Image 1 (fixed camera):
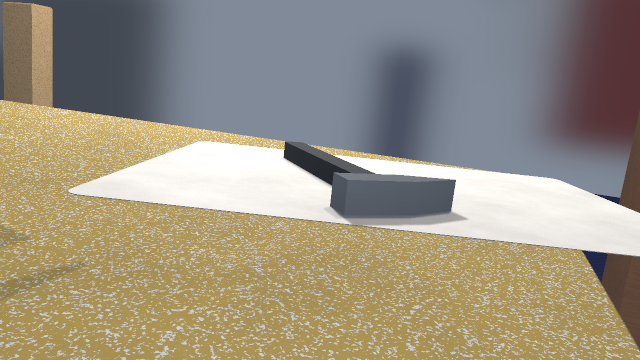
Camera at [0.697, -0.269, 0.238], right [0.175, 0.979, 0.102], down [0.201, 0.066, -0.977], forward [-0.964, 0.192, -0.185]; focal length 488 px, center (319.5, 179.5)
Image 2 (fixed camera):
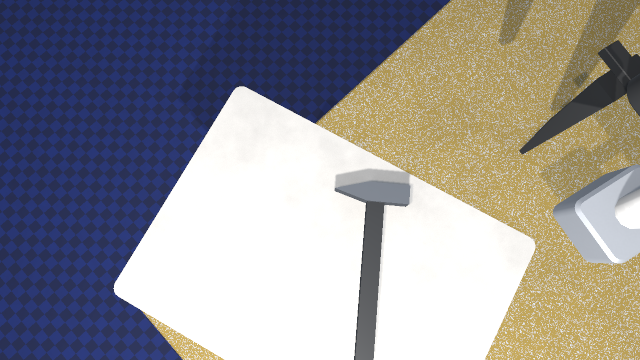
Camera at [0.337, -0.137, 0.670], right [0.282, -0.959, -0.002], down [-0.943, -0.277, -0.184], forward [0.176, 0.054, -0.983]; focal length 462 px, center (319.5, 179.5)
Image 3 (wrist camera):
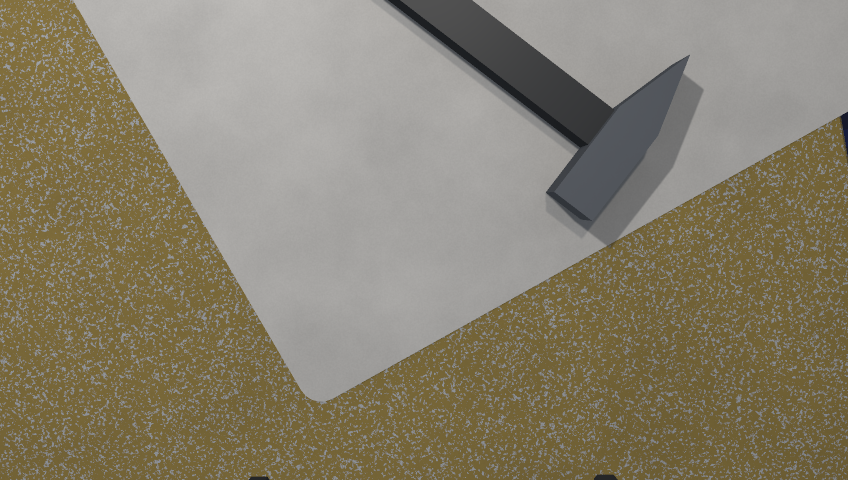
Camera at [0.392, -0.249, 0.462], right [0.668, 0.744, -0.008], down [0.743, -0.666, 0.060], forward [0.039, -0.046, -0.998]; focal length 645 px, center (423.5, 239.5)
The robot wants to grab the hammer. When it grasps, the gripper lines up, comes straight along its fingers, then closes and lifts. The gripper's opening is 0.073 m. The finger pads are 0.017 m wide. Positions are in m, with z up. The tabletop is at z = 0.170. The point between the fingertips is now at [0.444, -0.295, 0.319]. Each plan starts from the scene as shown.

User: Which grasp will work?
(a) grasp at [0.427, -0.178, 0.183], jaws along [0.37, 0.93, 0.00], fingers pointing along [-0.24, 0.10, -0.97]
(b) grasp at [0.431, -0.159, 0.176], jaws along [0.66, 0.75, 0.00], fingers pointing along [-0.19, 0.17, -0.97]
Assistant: (a)

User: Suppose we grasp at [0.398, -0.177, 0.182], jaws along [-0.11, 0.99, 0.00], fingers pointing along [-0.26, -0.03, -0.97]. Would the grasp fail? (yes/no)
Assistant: no

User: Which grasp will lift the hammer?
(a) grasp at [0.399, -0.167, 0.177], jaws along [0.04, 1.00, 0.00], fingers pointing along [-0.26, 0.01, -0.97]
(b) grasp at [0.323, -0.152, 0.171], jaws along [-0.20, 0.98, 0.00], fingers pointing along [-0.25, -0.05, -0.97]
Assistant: (a)

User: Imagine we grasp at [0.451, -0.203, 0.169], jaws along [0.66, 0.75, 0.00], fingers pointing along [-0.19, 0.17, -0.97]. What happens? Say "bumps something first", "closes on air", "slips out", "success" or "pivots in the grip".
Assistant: bumps something first
